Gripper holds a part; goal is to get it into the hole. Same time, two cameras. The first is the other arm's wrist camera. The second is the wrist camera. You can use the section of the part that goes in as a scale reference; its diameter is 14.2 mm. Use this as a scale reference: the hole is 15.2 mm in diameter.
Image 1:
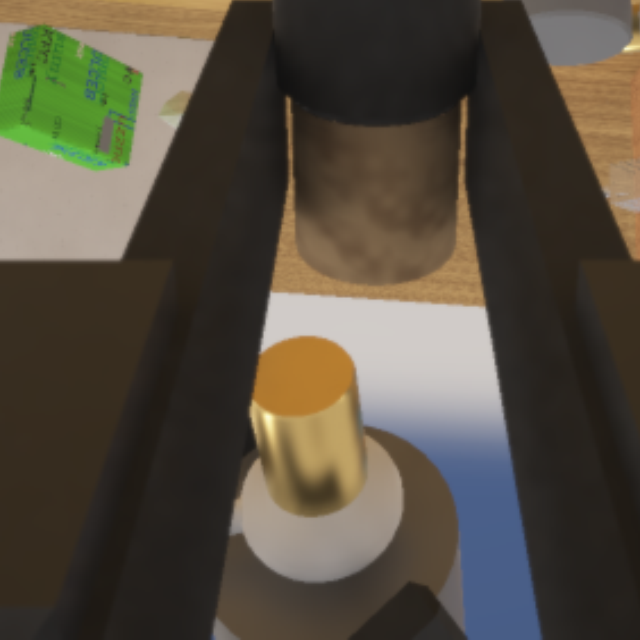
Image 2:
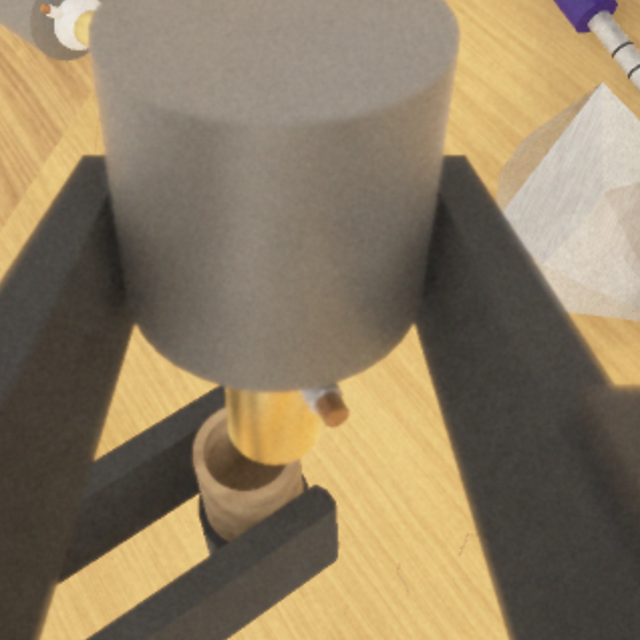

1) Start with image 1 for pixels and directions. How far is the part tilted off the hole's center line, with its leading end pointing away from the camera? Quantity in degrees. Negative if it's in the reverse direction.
-6

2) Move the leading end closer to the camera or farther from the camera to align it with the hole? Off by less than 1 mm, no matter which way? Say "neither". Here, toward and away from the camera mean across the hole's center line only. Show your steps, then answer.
Image 1: leading end at [300, 374], hole at [375, 238]
Image 2: leading end at [274, 426], hole at [246, 449]
Let g be the gap along the axis, d the offset away from image 1's camera, and s the offset to the right in image 1
s ≈ -9.4 mm
In image 1 it looks 17.1 mm out along the axis: 0.84 g - 0.54 d - 0.03 s = 17.1
In image 2 it looks 4.8 mm across the axis (right is positive): 0.93 d - 0.37 s = 4.8
Solving: g = 20.9 mm, d = 1.4 mm
Final answer: closer

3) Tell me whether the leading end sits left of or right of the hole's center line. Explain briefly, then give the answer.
Leading end at [300, 374], hole at [375, 238]
Gap along the axis ≈ 21.0 mm
Pushed straight in, it lands at [295, 233]
Its miss has a component of 80.3 px left
Scale that way ≈ 8.54 px/mm
Offset = 80.3 / 8.54 = 9.4 mm
Final answer: left

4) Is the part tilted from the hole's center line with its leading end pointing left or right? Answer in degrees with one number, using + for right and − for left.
-5
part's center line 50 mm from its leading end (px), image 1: [339, 605]
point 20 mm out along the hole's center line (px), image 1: [375, 373]
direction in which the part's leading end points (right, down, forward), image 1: [-0.08, -0.85, -0.52]
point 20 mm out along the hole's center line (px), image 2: [237, 388]
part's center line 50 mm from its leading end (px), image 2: [274, 158]
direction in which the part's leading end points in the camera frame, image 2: [-0.01, 0.77, 0.64]
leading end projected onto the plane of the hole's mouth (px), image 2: [281, 488]

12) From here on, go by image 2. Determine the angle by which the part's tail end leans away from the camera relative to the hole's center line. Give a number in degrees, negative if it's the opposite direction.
7

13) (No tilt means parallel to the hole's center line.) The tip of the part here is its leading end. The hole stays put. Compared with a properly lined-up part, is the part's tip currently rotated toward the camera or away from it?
The tip is rotated 7° toward the camera.
